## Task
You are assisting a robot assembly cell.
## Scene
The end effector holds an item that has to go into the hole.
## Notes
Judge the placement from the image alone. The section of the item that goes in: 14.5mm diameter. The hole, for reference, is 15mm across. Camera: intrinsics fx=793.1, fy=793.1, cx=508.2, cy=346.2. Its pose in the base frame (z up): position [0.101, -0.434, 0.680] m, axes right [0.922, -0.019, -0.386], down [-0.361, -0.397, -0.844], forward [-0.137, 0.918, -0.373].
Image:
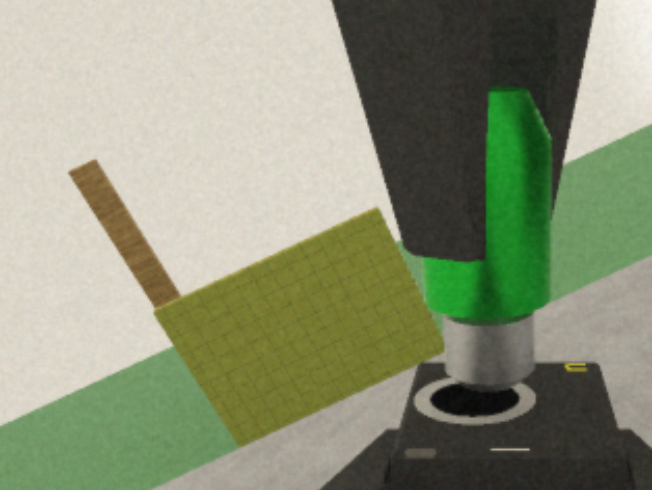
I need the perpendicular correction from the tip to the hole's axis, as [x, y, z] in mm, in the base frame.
[-2.4, 1.2, 0.9]
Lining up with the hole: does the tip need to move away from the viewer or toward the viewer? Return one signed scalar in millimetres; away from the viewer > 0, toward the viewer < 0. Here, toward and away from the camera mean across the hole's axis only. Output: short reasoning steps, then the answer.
Tip at (490, 378), hole at (475, 398)
Gap along the axis ≈ 4.0 mm
Pushed straight in, it lands at (490, 401)
Its miss has a component of 3.1 px toward the viewer
Scale that way ≈ 2.41 px/mm
Offset = 3.1 / 2.41 = 1.3 mm
Answer: 1.3
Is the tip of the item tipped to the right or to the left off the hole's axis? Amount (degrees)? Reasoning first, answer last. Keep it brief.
Tip at (490, 378)
20 mm back along its center line: (486, 260)
If it were straight, that would be at (489, 258)
The difference has a component of 2.6 px to the left
At about 6.47 px/mm, that's 2.6 / 6.47 = 0.4 mm
Its back end leans asin(0.4 / 20) = 1° that way, so its tip points to the right
Answer: Right, 1 degree
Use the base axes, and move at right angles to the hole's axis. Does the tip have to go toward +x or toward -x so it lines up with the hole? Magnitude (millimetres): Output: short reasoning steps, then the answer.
Move to the right ≈ -2.5 mm, along [0.92, 0.02, -0.39]
Move away from the viewer ≈ 1.3 mm, along [-0.04, 1.00, -0.05]
x: -2.5 × 0.92 + 1.3 × -0.04 = -2.4 mm
Answer: -x, 2.4 mm
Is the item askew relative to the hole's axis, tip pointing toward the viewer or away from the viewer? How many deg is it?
Away, 2 degrees
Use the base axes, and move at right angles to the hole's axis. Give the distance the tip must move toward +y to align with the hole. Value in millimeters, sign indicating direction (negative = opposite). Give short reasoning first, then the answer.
Move to the right ≈ -2.5 mm, along [0.92, 0.02, -0.39]
Move away from the viewer ≈ 1.3 mm, along [-0.04, 1.00, -0.05]
y: -2.5 × 0.02 + 1.3 × 1.0 = 1.2 mm
Answer: 1.2
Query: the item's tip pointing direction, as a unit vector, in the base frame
[-0.37, -0.03, -0.93]
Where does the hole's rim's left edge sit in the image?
(430, 398)
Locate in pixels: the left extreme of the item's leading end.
(459, 379)
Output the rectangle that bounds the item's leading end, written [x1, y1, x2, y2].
[459, 366, 521, 391]
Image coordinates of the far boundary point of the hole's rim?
(475, 381)
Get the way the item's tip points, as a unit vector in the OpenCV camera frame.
[0.02, 0.93, 0.37]
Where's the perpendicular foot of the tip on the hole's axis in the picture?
(474, 375)
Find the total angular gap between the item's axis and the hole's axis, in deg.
2 degrees
